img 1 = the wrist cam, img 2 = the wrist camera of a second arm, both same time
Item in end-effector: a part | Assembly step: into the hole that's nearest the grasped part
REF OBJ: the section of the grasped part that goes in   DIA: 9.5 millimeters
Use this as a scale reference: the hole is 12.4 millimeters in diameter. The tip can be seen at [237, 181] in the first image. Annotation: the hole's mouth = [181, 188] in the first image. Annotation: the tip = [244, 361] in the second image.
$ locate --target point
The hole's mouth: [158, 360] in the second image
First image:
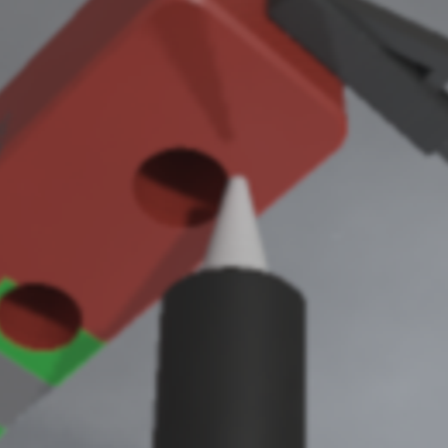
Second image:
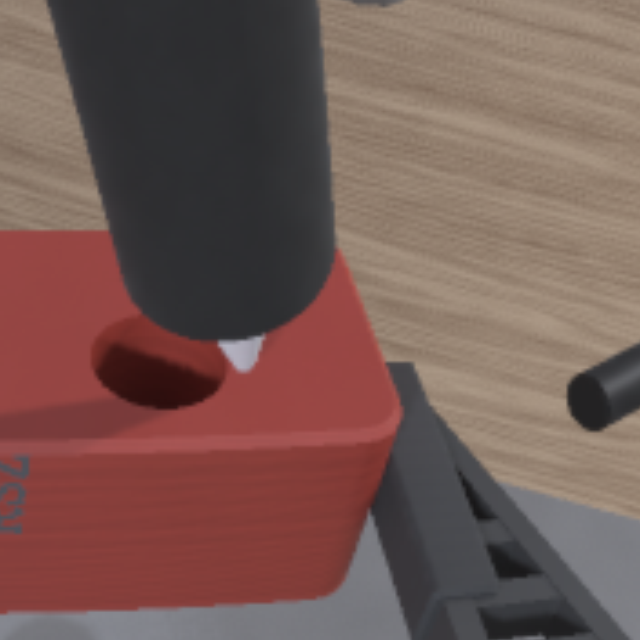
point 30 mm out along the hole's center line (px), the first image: [170, 348]
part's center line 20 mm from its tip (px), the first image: [233, 326]
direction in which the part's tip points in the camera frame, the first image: [0.02, -0.90, 0.43]
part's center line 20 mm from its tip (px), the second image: [223, 228]
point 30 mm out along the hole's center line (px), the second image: [203, 73]
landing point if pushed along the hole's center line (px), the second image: [239, 382]
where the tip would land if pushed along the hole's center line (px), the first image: [238, 170]

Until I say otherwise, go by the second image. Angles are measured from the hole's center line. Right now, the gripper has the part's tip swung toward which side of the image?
Right

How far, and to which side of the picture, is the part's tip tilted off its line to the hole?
11° to the right

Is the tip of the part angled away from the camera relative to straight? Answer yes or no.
yes

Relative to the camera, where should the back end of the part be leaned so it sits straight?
Away from the camera
